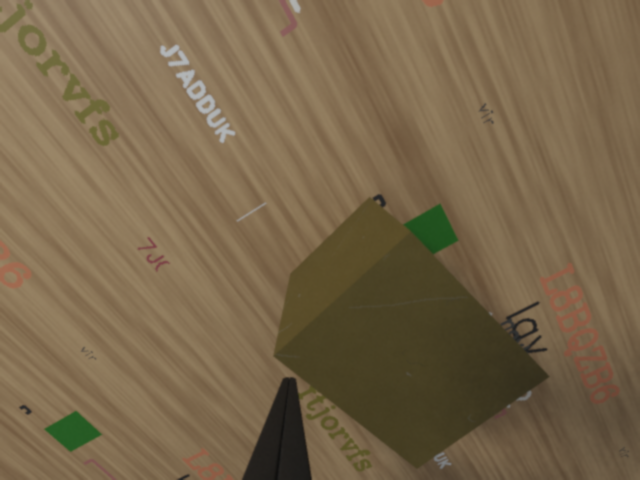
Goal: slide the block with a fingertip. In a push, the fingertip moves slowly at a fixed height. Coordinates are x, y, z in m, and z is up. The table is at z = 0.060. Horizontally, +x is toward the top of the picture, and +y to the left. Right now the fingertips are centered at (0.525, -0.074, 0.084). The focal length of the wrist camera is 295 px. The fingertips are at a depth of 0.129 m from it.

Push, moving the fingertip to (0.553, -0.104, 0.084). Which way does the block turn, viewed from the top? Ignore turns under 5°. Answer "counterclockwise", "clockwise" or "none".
none

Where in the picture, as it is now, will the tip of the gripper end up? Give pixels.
(361, 324)

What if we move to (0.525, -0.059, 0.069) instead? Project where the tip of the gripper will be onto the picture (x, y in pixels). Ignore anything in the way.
(262, 358)

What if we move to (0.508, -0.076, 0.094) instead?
(293, 431)
